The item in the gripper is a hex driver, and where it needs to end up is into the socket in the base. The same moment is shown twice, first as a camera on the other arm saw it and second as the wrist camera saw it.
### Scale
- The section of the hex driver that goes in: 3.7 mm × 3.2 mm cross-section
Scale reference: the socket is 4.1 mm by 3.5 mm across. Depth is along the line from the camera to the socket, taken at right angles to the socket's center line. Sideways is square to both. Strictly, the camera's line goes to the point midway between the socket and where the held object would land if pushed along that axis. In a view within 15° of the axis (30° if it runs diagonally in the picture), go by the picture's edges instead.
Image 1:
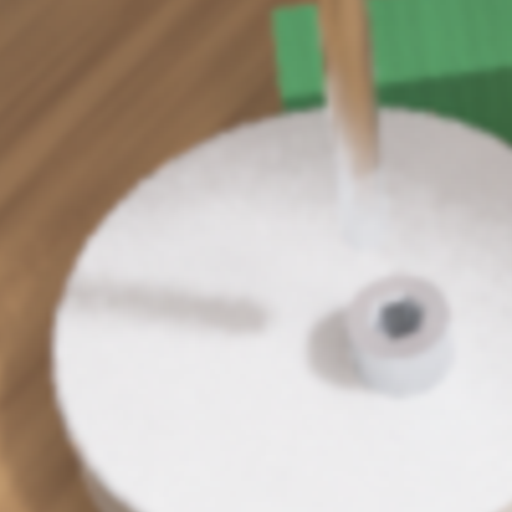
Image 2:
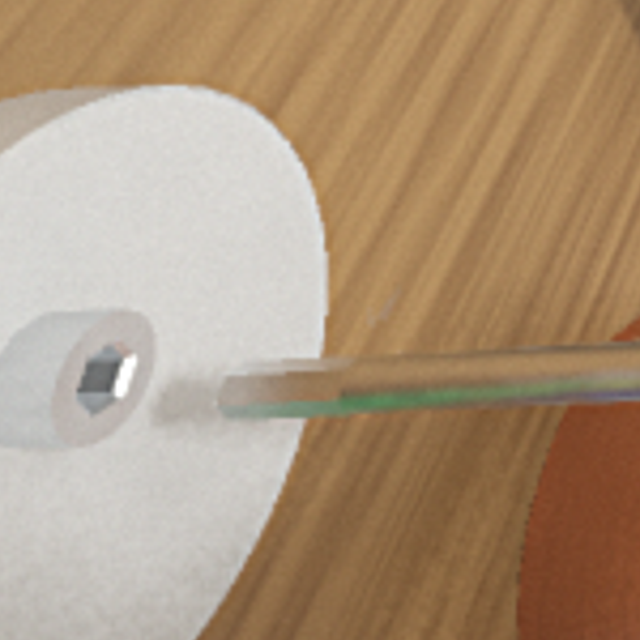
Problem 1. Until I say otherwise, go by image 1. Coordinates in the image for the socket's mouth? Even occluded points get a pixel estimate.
(397, 316)
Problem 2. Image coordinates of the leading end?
(365, 235)
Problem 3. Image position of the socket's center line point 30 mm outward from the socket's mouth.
(359, 67)
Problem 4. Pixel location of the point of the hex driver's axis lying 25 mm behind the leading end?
(345, 28)
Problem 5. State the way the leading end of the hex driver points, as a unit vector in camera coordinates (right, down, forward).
[0.02, 0.61, 0.79]
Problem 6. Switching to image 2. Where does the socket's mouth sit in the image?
(105, 377)
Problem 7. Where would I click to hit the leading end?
(234, 391)
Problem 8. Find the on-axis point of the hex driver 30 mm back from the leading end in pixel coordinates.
(616, 371)
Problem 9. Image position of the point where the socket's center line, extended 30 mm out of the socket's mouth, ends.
(495, 373)
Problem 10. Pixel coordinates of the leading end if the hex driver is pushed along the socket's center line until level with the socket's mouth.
(122, 392)
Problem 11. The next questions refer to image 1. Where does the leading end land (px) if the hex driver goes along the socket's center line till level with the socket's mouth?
(376, 303)
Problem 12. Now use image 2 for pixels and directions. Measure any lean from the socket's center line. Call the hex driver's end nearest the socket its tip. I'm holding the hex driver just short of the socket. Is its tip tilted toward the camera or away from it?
Away from the camera.
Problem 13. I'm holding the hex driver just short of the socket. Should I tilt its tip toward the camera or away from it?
Toward the camera.
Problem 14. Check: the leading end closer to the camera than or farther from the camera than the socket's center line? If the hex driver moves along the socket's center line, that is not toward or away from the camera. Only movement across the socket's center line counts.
farther
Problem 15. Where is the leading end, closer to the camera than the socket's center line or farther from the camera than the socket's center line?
farther
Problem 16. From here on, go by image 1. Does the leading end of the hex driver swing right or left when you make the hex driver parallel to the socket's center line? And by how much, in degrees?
right, 2 degrees
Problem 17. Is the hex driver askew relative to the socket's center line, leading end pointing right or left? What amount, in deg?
left, 2 degrees
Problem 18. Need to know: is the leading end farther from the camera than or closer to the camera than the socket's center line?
farther
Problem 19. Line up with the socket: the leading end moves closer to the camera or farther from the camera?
closer
